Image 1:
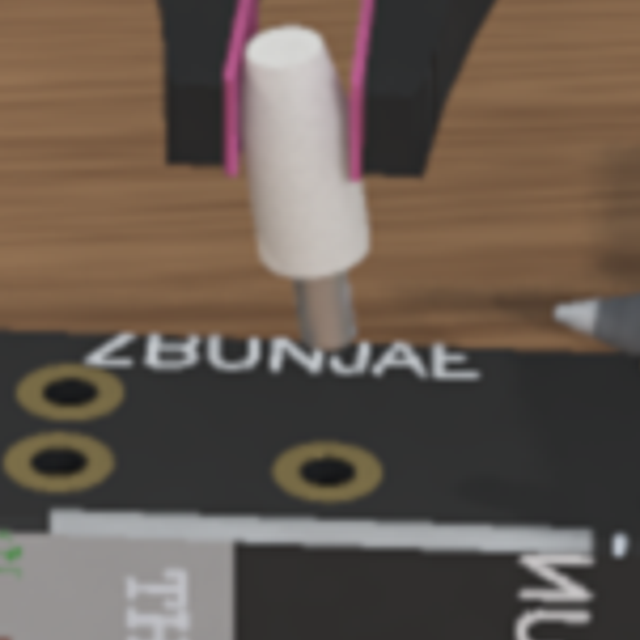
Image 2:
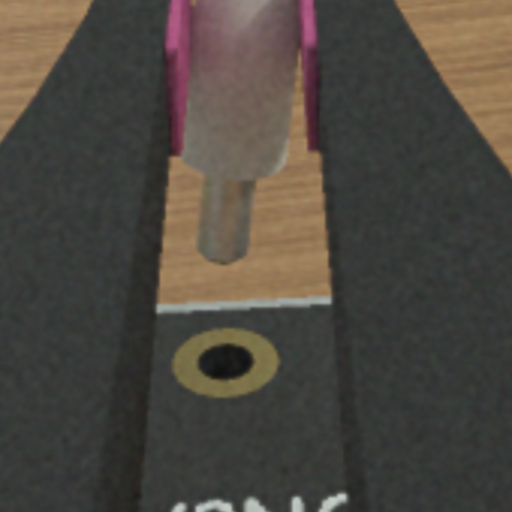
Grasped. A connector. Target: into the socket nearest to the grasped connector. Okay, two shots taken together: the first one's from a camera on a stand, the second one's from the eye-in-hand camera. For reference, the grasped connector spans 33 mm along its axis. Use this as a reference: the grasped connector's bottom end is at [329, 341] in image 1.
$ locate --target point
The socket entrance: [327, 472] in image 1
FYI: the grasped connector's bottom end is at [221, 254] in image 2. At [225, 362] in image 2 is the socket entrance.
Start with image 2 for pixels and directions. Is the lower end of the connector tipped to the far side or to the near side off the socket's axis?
near side

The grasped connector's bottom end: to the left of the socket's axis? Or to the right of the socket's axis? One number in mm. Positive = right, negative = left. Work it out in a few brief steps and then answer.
Lower end at [221, 254], socket at [225, 362]
Gap along the axis ≈ 14.1 mm
Pushed straight in, it lands at [226, 372]
Its miss has a component of 0.0 px right
Scale that way ≈ 9.59 px/mm
Offset = 0.0 / 9.59 = 0.0 mm
Final answer: 0.0

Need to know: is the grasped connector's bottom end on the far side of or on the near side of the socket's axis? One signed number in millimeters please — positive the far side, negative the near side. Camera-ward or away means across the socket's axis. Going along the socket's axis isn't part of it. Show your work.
Image 2: lower end at [221, 254], socket at [225, 362]
Image 1: lower end at [329, 341], socket at [327, 472]
Let g be the gap along the axis, d the offset away from image 2's camera, and s the offset to the right in image 2
s ≈ 0.0 mm
In image 2 it looks 10.2 mm out along the axis: 0.8 g + 0.61 d = 10.2
In image 1 it looks 12.9 mm out along the axis: 0.85 g - 0.53 d + 0.01 s = 12.9
Solving: g = 14.1 mm, d = -1.8 mm
Final answer: -1.8

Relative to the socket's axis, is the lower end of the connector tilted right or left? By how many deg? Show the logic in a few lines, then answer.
Lower end at [221, 254]
20 mm back along its center line: [241, 70]
If it were straight, that would be at [213, 76]
The difference has a component of 28.1 px right
At about 10.26 px/mm, that's 28.1 / 10.26 = 2.7 mm
Its back end leans asin(2.7 / 20) = 8° that way, so its lower end points left
Final answer: left, 8°
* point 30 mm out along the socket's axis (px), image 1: [330, 205]
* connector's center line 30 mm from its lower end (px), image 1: [288, 73]
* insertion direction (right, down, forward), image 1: [-0.04, 0.75, 0.66]
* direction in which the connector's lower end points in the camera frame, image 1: [0.09, 0.70, 0.71]
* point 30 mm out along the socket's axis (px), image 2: [214, 106]
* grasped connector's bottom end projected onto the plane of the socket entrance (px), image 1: [327, 463]

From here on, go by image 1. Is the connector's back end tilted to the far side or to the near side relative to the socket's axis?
near side
